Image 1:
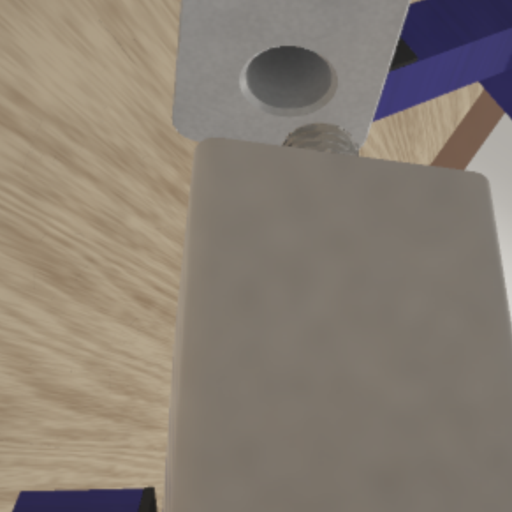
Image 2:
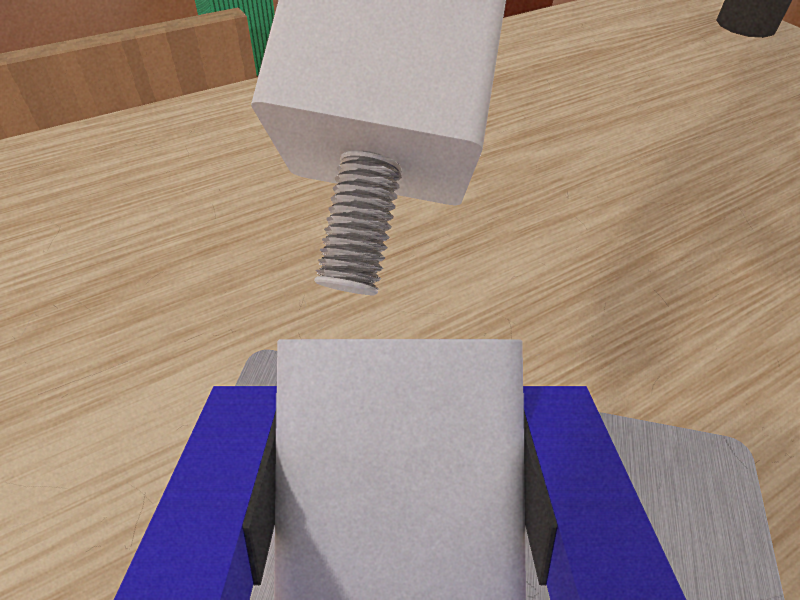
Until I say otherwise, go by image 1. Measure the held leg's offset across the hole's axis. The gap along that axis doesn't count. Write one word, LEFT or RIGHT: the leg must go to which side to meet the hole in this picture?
LEFT

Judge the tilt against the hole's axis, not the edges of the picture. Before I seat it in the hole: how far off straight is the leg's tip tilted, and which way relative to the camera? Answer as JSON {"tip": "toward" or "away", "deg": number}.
{"tip": "away", "deg": 11}

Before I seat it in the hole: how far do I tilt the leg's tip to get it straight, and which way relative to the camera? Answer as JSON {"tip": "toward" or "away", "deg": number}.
{"tip": "toward", "deg": 11}

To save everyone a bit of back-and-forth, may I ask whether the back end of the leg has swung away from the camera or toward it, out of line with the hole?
Toward

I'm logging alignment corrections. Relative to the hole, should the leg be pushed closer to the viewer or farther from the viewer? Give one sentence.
It should be pushed closer to the viewer.

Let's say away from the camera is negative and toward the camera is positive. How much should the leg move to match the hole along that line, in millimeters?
+4.4 mm

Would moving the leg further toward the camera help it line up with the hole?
Yes
